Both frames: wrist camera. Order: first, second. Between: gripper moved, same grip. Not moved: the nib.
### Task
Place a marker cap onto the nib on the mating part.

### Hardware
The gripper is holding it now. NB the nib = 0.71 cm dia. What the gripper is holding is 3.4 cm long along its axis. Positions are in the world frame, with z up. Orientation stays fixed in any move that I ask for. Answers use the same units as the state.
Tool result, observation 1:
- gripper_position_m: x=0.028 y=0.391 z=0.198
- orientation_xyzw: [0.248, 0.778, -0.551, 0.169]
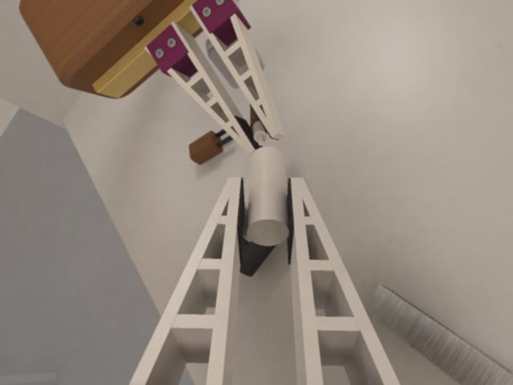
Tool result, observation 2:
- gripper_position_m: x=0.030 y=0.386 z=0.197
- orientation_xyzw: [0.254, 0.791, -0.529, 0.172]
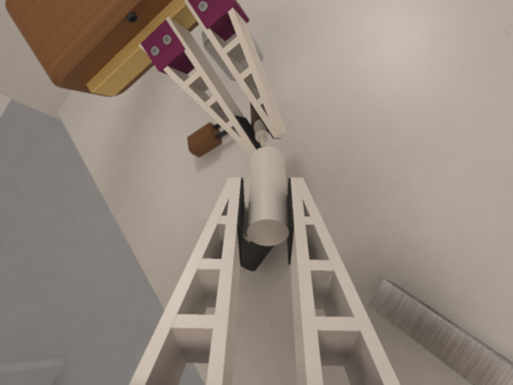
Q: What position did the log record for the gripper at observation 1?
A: x=0.028 y=0.391 z=0.198
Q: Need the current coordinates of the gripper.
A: x=0.030 y=0.386 z=0.197
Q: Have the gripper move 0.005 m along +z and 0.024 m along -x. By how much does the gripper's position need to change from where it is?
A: x=-0.024 y=0.000 z=0.005
